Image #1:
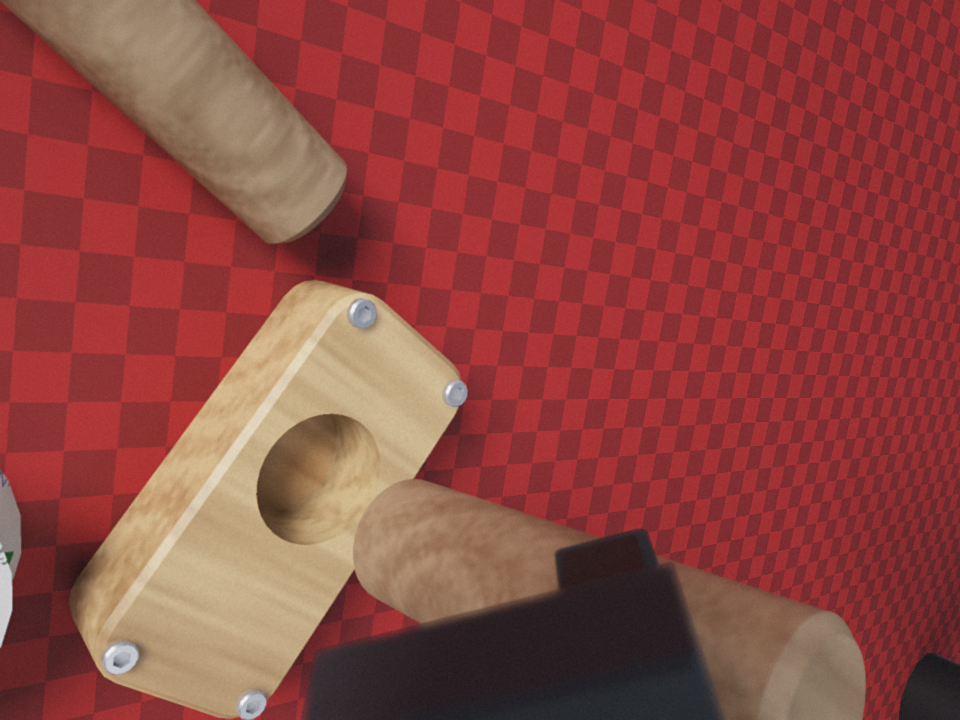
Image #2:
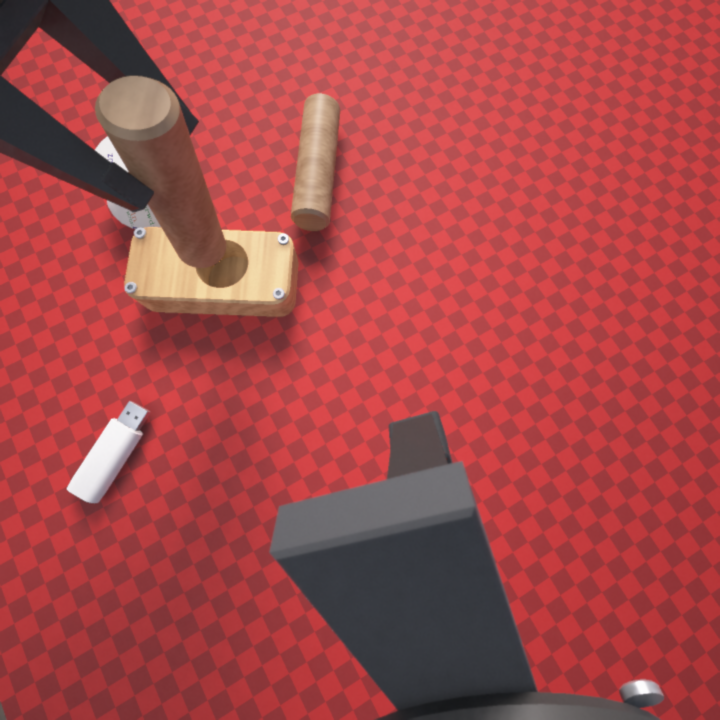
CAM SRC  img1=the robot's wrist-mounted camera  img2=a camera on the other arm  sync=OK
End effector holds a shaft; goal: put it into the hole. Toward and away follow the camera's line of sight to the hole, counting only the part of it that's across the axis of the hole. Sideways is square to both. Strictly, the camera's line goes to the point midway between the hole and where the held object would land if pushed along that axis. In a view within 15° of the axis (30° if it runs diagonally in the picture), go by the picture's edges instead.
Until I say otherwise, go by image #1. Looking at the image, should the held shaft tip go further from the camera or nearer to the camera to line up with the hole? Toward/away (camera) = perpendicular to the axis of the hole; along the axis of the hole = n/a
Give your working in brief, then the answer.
Image #1: tip at (400, 537), hole at (321, 479)
Image #2: tip at (202, 248), hole at (221, 263)
Let g be the gap along the axis, d the offset away from image #1's camera, and s the offset downward in image #1
s ≈ 0.6 mm
In image #1 it looks 18.6 mm out along the axis: 0.56 g + 0.83 d = 18.6
In image #2 it looks 10.8 mm out along the axis: 0.51 g - 0.65 d + 0.56 s = 10.8
Solving: g = 26.4 mm, d = 4.6 mm
Answer: Nearer

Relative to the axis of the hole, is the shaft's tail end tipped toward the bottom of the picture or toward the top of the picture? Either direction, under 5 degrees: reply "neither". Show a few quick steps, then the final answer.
Tip at (400, 537)
50 mm back along its center line: (600, 624)
If it were straight, that would be at (589, 669)
The difference has a component of 43.0 px toward the top of the picture
At about 7.17 px/mm, that's 43.0 / 7.17 = 6.0 mm
Its tail end leans asin(6.0 / 50) = 7° that way, so its tip points toward the bottom of the picture
Answer: Up
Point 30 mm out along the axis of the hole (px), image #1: (397, 532)
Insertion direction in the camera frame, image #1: [-0.62, -0.21, 0.76]
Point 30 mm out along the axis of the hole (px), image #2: (202, 235)
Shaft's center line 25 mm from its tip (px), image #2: (188, 218)
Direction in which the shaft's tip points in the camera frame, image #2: [-0.14, 0.26, 0.95]
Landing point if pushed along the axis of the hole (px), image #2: (219, 271)
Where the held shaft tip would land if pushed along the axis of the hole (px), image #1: (334, 492)

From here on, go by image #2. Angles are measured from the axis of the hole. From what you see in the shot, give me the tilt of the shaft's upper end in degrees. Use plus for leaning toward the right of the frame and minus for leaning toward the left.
7°

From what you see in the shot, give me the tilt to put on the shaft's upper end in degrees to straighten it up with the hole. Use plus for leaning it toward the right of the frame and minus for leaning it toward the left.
-7°
